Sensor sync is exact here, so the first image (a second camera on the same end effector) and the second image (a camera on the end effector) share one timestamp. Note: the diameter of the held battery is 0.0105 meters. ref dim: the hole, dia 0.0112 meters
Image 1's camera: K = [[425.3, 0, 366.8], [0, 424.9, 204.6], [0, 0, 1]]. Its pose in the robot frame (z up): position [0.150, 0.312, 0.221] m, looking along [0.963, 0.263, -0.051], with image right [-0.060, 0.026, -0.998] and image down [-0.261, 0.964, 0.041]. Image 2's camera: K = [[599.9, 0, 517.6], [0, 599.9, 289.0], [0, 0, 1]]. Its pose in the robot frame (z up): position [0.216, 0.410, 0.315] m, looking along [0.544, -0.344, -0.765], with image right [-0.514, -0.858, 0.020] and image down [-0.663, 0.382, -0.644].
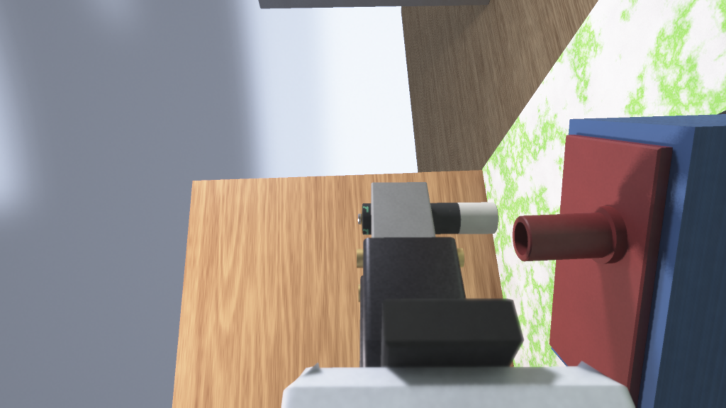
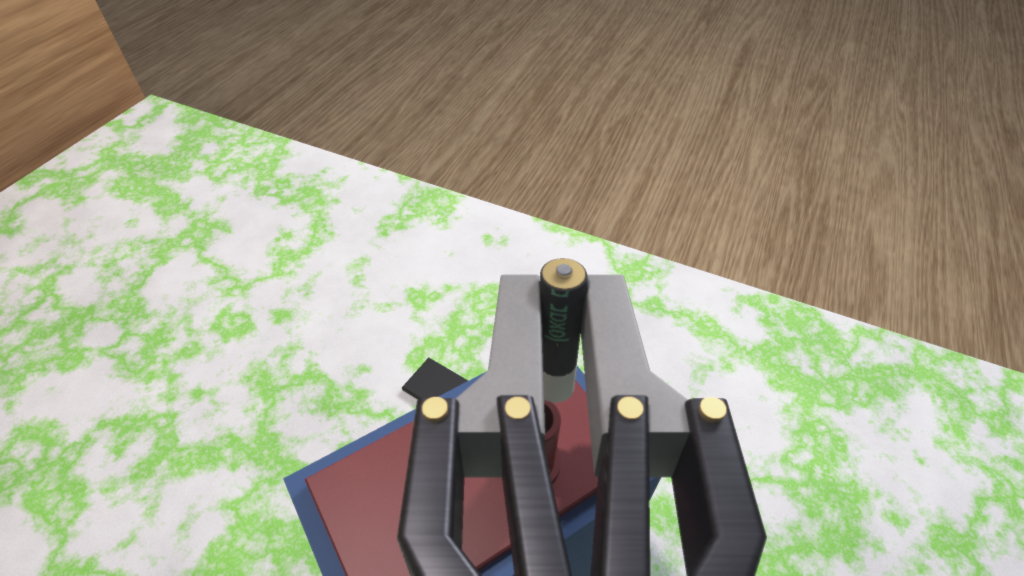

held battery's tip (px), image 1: [494, 218]
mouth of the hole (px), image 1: [520, 238]
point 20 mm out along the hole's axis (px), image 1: [461, 241]
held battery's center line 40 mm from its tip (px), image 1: [374, 219]
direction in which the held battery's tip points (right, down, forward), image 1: [1.00, -0.01, -0.01]
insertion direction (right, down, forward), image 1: [1.00, -0.04, 0.05]
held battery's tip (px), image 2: [555, 387]
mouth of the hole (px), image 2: [533, 418]
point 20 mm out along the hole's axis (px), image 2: [536, 380]
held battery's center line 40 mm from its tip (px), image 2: [562, 285]
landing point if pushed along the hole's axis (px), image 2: [552, 403]
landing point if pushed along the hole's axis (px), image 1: [520, 216]

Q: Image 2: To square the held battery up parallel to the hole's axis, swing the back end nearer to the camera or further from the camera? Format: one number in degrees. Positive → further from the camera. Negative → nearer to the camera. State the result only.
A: -4

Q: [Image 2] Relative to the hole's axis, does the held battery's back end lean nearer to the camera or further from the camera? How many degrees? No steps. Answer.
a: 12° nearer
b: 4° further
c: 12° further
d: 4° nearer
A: b

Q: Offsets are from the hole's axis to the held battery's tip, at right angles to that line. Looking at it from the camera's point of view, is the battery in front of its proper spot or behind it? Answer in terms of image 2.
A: behind

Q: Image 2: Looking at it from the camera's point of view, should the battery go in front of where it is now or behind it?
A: front

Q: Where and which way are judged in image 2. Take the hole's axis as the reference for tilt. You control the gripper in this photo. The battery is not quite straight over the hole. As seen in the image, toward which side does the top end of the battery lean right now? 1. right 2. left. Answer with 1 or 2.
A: 2

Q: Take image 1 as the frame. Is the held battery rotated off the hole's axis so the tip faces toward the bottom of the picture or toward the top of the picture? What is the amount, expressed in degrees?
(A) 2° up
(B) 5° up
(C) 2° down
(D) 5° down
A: C

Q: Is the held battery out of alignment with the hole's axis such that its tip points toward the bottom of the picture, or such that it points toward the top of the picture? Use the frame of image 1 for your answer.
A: down
